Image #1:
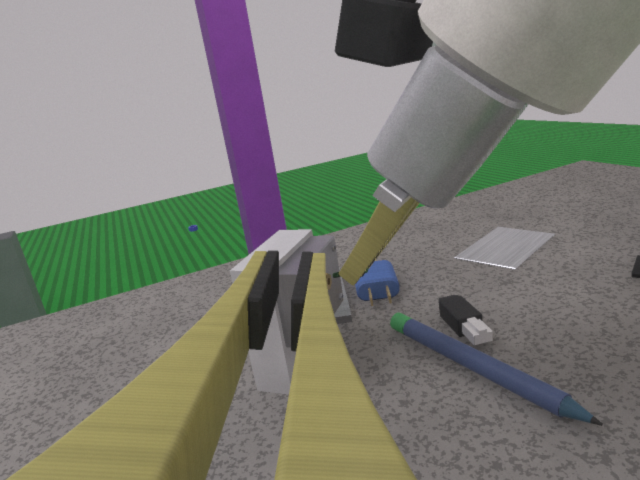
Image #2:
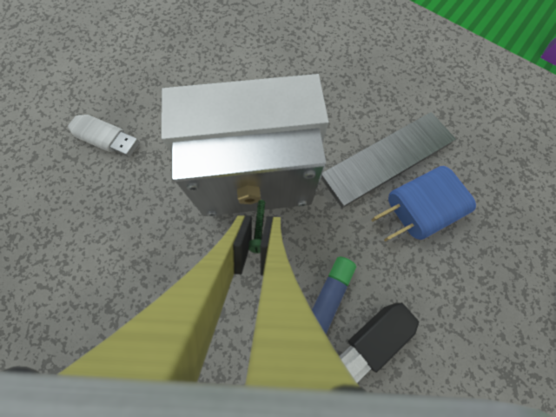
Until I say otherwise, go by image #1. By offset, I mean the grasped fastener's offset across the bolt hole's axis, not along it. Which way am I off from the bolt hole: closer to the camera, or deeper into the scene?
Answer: Deeper into the scene.
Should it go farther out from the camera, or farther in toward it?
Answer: Farther in toward the camera, 4 mm.
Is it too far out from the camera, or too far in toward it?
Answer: Too far out from the camera, 4 mm.
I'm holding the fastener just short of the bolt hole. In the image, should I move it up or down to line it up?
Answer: down
